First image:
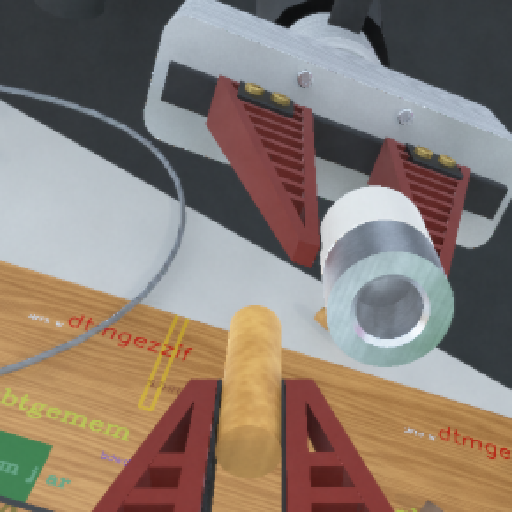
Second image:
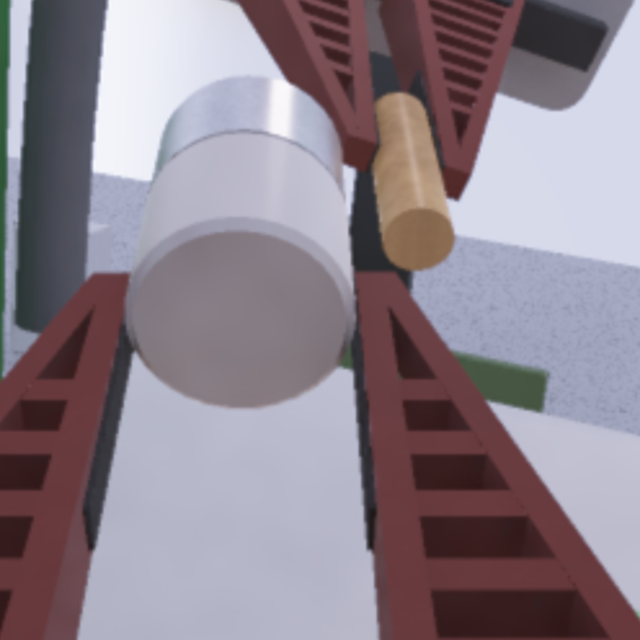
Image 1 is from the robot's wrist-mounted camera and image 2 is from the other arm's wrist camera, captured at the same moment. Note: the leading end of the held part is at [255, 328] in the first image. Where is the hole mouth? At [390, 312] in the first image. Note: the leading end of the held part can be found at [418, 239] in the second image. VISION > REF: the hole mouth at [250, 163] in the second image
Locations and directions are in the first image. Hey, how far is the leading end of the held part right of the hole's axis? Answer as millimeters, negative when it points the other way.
-25.2
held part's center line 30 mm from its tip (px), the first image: [250, 418]
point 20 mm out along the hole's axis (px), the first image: [403, 366]
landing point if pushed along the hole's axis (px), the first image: [255, 328]
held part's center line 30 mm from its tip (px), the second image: [400, 144]
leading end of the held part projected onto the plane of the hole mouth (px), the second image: [419, 240]
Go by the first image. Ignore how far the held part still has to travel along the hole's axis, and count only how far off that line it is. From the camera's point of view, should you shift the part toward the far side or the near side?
The near side
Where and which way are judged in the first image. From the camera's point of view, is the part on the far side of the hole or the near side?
The far side
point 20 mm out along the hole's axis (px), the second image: [254, 101]
